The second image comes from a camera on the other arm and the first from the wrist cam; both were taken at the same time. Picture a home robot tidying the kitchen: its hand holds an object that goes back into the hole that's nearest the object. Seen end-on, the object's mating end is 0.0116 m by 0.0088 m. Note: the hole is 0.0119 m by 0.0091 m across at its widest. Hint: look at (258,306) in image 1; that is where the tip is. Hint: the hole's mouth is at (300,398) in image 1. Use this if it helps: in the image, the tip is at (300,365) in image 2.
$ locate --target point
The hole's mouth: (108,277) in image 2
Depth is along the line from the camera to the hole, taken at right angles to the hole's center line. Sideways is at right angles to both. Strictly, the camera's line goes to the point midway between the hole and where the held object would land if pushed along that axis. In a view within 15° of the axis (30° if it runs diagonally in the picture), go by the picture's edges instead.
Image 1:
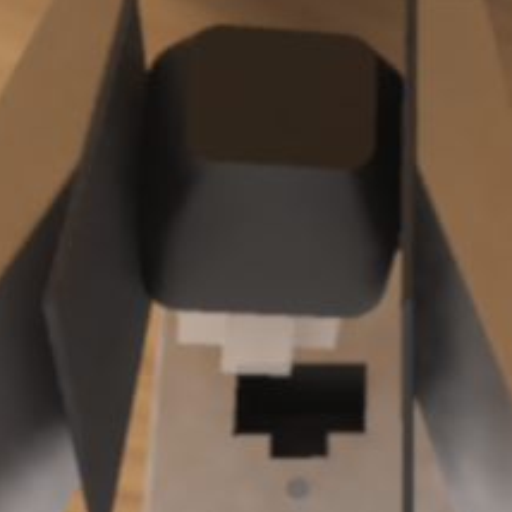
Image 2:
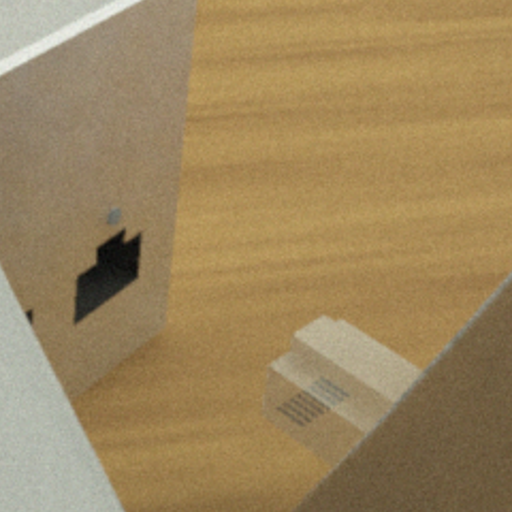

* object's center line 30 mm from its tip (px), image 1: (280,118)
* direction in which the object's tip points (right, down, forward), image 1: [-0.23, 0.45, 0.86]
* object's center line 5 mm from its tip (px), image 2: (338,391)
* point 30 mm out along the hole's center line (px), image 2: (342,406)
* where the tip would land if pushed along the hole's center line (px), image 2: (117,266)
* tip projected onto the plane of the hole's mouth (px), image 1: (283,406)

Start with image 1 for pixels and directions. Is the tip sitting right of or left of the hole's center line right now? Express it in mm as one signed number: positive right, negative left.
-1.7

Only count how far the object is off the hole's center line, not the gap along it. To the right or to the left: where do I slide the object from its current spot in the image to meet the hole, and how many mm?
To the right, 1.7 mm

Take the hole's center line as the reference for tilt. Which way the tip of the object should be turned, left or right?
It should be turned to the right.

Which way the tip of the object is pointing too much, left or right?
It points too much to the left.

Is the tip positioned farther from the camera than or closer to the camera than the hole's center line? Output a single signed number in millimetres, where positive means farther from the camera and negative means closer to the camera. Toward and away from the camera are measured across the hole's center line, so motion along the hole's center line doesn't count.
-0.3
